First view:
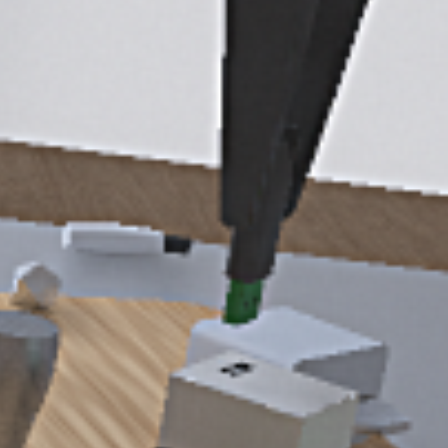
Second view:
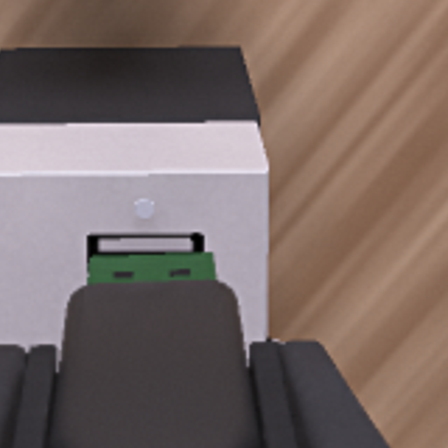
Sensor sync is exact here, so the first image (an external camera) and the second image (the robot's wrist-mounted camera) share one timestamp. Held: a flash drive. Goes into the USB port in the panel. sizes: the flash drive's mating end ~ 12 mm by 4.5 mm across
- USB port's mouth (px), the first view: [237, 369]
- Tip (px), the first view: [239, 321]
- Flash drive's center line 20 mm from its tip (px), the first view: [253, 246]
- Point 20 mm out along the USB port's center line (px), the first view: [251, 295]
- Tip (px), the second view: [152, 275]
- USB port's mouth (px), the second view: [145, 255]
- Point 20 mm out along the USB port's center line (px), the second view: [145, 326]
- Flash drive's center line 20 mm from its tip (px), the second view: [153, 356]
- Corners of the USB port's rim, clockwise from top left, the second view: [86, 234], [203, 232], [203, 275], [87, 277]
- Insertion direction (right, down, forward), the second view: [-0.03, -0.38, 0.93]
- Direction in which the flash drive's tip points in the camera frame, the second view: [-0.03, -0.38, 0.93]
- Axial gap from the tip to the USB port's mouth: 12.3 mm
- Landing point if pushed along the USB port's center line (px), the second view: [151, 235]
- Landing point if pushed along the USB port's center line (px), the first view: [231, 366]

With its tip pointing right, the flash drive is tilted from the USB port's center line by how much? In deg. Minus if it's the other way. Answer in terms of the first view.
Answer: 0

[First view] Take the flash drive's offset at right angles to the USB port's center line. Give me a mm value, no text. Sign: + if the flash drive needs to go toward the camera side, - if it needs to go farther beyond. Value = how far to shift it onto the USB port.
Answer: 1.6

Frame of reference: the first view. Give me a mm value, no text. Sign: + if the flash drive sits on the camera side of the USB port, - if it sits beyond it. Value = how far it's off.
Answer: -1.6

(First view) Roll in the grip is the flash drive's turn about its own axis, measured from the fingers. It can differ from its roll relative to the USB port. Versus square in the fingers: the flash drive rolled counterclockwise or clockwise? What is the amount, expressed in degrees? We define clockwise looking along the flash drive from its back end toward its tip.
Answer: Counterclockwise, 2°

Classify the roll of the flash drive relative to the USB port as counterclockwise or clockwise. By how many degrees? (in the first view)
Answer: Counterclockwise, 2°

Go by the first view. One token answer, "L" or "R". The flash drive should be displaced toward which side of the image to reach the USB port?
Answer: R

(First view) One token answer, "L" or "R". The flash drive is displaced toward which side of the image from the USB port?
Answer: L

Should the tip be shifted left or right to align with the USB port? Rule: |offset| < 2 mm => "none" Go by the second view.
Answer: none
